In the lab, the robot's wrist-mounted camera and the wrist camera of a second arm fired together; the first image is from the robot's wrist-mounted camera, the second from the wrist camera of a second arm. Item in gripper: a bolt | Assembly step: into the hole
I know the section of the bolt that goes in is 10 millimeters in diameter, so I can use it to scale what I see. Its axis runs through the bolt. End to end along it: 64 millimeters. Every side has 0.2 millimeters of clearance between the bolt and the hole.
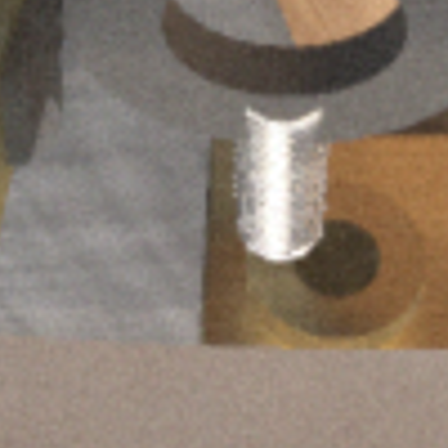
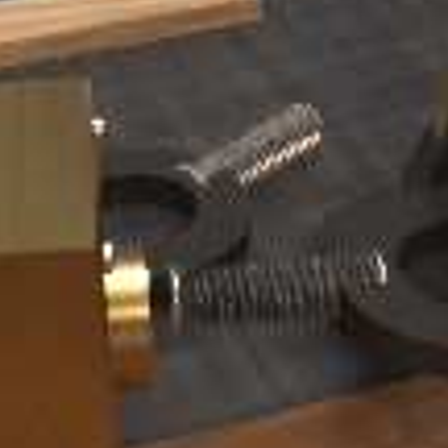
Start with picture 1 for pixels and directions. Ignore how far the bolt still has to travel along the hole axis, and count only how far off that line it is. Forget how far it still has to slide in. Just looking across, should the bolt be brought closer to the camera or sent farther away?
closer
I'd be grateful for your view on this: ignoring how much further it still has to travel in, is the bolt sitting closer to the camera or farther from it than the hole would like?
farther
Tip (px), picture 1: [280, 223]
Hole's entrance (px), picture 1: [336, 258]
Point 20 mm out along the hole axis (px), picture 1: [344, 175]
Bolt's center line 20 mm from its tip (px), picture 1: [282, 136]
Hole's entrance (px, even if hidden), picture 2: [148, 315]
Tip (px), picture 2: [172, 299]
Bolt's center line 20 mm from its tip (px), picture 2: [310, 289]
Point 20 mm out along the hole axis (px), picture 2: [289, 305]
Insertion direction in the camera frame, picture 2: [-1.00, 0.07, -0.01]
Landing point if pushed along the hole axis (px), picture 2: [146, 301]
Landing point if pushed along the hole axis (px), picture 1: [279, 238]
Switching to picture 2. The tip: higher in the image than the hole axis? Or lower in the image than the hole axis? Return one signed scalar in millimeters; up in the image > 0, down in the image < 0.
+2.1
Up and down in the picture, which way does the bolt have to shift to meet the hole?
Down
